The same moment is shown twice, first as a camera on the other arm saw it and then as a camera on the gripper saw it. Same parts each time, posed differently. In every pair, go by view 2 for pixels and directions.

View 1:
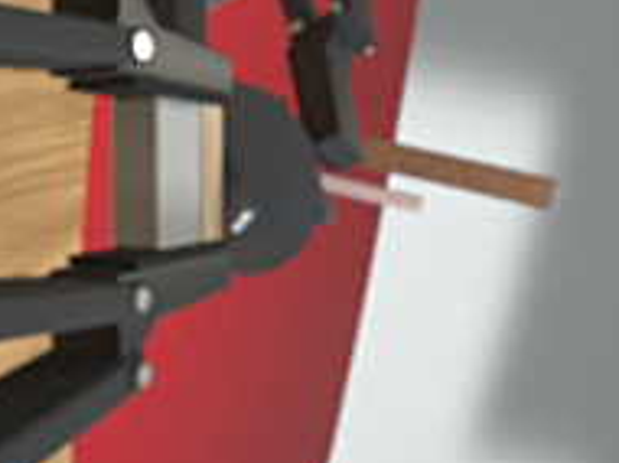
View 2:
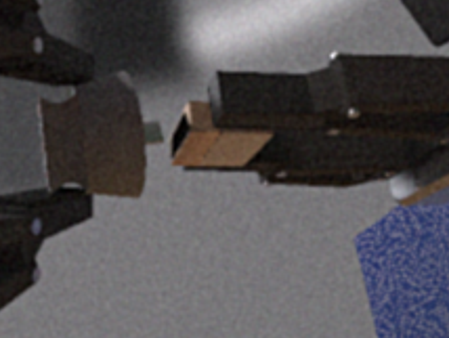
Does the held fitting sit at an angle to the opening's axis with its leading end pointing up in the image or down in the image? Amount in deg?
7.0° up

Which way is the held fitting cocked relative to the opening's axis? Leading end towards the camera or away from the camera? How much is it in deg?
3.0° away

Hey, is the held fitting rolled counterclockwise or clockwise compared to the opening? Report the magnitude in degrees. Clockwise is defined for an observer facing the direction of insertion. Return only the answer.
23.6° clockwise

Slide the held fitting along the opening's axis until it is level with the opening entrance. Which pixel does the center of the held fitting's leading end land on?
[177, 132]

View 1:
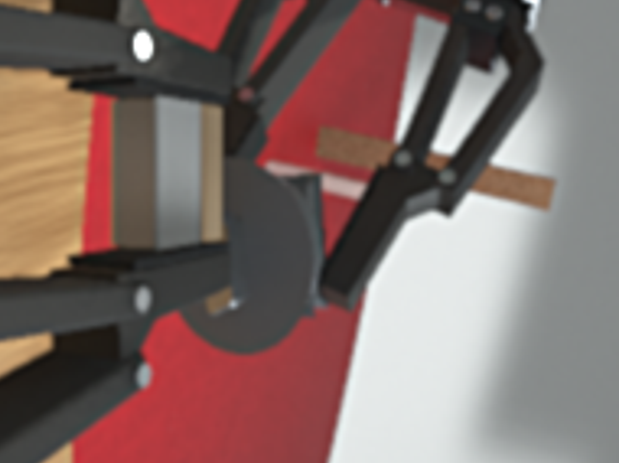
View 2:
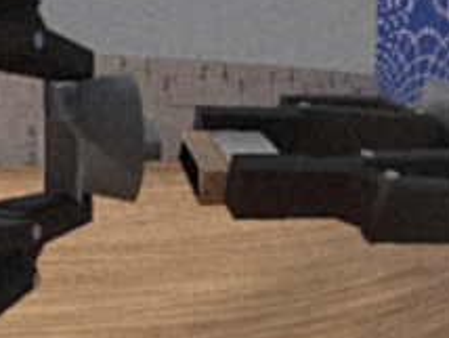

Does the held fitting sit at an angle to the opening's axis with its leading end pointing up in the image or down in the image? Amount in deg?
1.0° up

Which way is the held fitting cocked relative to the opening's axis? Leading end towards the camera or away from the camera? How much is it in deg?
3.4° away

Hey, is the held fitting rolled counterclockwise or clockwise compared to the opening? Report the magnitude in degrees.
2.7° clockwise

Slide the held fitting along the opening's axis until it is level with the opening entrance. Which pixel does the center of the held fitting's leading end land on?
[174, 136]

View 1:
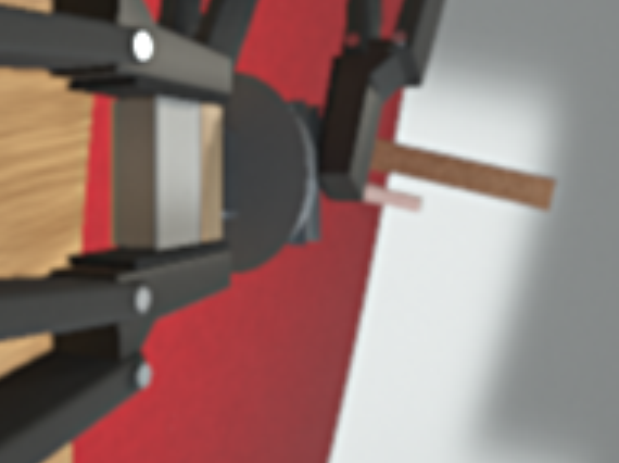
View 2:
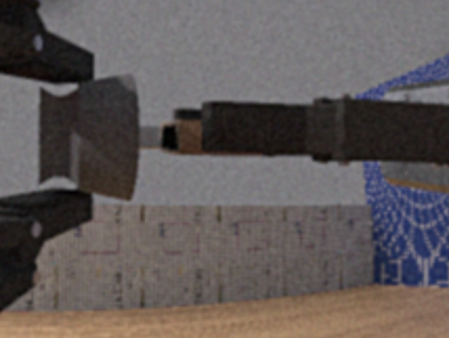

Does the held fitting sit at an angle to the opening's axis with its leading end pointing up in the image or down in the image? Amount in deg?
0.0°

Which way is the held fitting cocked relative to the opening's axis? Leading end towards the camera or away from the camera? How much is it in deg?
0.0°

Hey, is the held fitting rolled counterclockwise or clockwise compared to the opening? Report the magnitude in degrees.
0.0°

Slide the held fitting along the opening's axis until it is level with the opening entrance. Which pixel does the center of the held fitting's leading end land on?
[168, 137]

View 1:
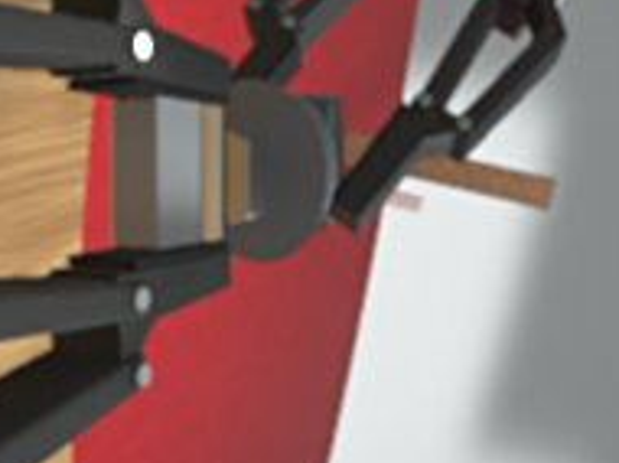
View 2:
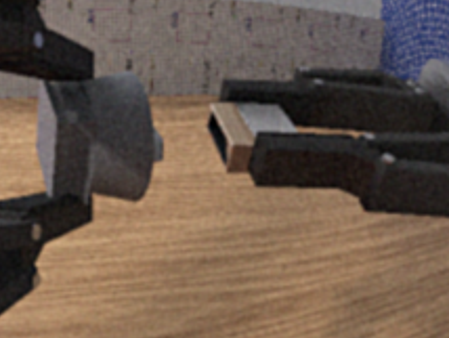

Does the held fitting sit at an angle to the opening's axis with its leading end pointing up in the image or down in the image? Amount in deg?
1.1° up

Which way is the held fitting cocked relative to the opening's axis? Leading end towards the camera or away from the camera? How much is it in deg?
10.9° away

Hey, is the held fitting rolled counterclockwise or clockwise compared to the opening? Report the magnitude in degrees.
4.1° counterclockwise

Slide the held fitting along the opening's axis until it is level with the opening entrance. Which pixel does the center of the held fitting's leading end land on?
[216, 136]

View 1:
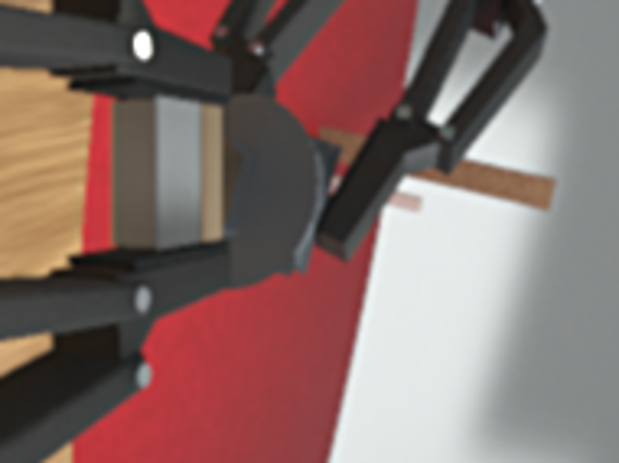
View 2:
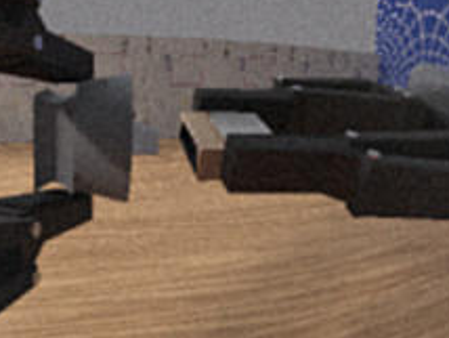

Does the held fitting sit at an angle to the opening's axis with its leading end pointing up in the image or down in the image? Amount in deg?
1.4° down

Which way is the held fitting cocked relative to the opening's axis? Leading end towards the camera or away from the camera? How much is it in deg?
3.7° towards

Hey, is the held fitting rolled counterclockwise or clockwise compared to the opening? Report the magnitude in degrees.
15.9° counterclockwise

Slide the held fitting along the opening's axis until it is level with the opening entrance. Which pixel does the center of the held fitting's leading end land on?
[185, 138]

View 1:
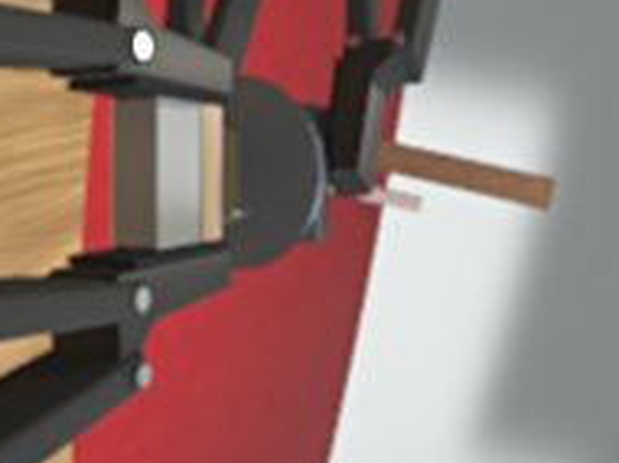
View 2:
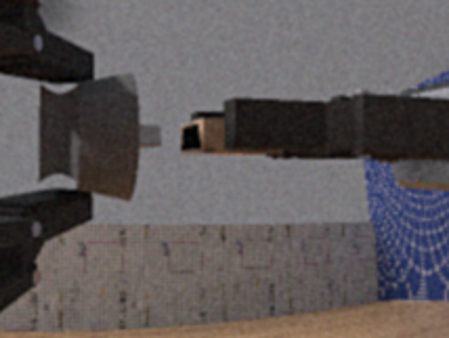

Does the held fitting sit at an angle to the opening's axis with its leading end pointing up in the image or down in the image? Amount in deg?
0.0°

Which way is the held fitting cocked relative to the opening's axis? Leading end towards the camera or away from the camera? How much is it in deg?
0.0°

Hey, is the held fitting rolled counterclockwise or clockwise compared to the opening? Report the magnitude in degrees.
0.0°

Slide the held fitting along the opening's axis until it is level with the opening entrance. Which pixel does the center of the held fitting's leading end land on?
[190, 137]
